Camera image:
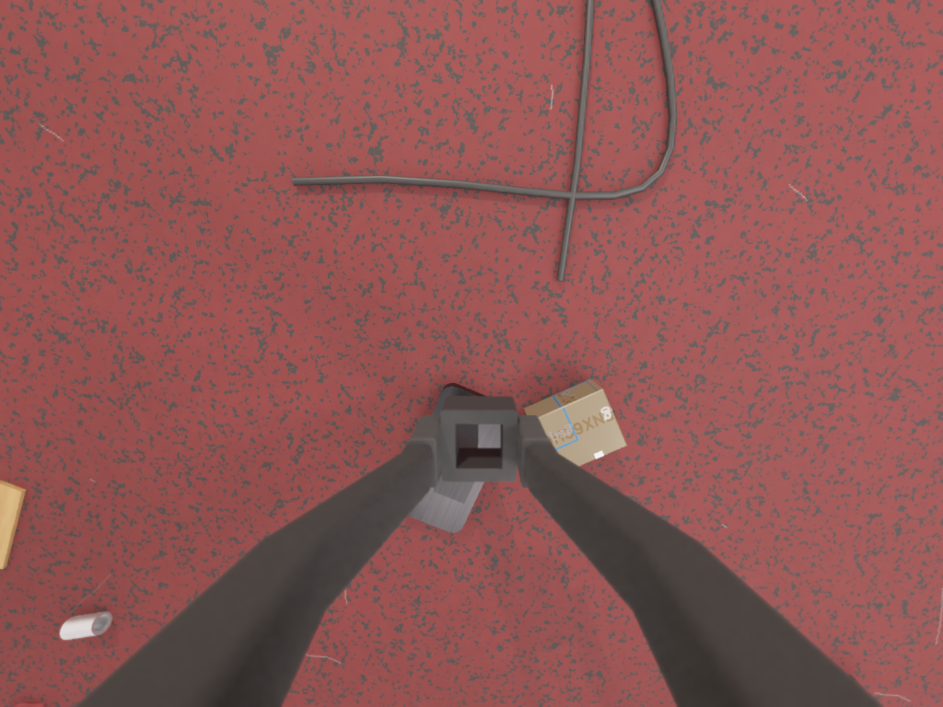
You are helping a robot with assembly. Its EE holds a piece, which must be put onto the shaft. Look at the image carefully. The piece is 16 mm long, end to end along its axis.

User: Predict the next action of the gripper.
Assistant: Roll the piece 23.4° clockwise, as seen from its rear end. Move the piece 7 mm to the left and 23 mm further from the camera. Then slide it straight on.
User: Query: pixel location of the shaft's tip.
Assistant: [455, 483]
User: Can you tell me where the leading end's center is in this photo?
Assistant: [479, 428]
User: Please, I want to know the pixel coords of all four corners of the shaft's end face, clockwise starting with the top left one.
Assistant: [446, 463], [477, 475], [464, 503], [433, 491]
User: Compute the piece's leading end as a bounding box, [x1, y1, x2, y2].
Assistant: [445, 395, 513, 459]
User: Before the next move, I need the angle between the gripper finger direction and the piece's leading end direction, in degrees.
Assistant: 0.9°
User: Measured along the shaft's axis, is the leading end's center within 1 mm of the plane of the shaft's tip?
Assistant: yes
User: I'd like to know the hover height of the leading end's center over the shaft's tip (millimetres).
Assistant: 0 mm
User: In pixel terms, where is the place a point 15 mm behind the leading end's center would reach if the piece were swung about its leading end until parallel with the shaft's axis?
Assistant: [479, 445]
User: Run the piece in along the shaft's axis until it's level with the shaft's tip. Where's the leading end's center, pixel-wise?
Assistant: [479, 427]
